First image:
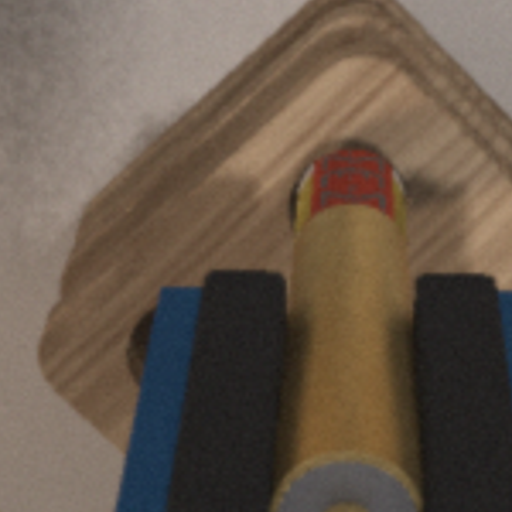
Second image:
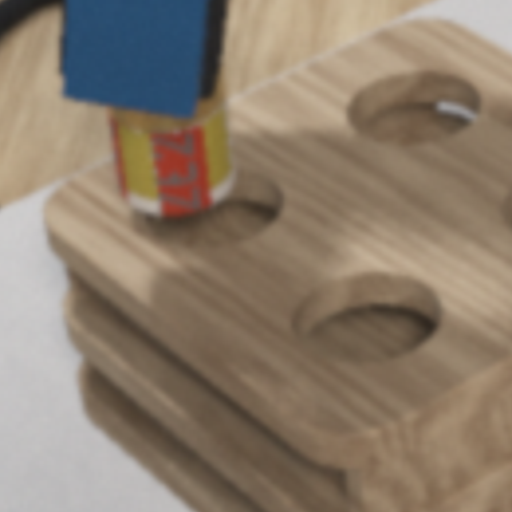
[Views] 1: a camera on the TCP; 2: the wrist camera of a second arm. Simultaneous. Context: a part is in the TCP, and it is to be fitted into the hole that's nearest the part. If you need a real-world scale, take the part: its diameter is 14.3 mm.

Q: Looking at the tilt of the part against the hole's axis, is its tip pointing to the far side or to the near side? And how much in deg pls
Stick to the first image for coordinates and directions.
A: 2.4° to the near side
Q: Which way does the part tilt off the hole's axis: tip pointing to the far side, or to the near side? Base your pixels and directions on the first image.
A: near side
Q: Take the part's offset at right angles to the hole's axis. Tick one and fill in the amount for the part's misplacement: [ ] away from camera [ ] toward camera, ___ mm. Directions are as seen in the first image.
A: Toward camera, 4.0 mm
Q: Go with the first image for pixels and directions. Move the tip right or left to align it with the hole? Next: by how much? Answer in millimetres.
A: 0.3 mm left
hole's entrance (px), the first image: [349, 208]
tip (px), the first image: [351, 196]
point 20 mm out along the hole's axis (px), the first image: [357, 300]
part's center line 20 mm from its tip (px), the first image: [350, 297]
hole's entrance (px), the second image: [214, 207]
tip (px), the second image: [177, 180]
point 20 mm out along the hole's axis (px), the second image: [191, 66]
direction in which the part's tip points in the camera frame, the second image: [0.09, 0.76, 0.65]
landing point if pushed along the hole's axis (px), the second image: [181, 207]
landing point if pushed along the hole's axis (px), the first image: [350, 180]
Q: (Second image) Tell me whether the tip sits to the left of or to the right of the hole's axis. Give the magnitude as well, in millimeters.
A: 3.9 mm left
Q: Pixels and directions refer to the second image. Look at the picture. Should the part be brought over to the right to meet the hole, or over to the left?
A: right
